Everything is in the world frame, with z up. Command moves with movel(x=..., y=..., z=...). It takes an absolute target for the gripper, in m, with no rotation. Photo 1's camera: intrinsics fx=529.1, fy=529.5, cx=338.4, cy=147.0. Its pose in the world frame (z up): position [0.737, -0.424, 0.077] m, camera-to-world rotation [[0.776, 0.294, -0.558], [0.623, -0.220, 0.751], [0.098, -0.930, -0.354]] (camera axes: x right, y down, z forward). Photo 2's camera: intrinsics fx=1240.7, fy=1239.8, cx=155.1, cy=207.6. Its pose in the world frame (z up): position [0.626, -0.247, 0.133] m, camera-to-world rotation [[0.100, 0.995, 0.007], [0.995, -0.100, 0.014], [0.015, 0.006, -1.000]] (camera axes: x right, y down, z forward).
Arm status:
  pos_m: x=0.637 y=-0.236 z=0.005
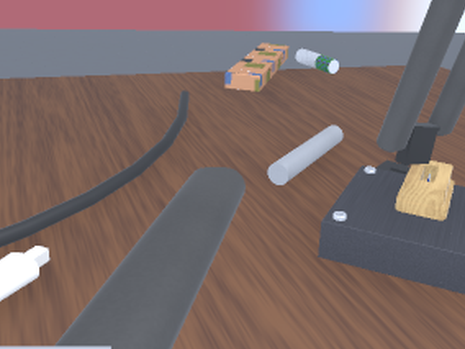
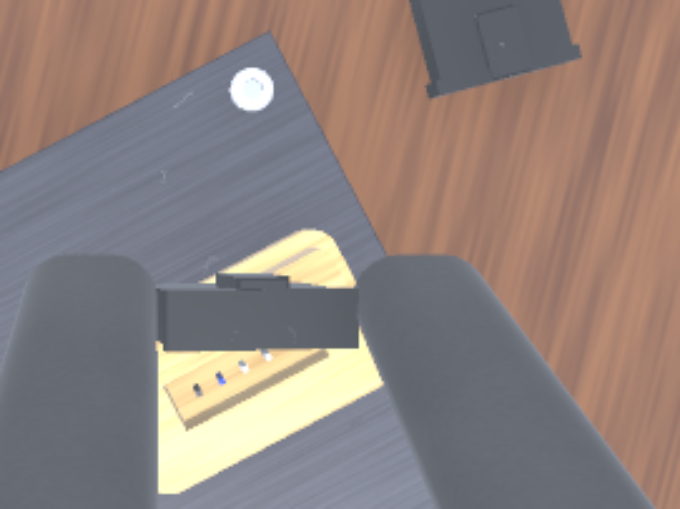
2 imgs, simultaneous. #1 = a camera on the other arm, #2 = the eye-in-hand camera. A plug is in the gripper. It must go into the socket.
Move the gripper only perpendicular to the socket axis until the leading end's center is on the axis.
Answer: movel(x=0.645, y=-0.234, z=0.005)
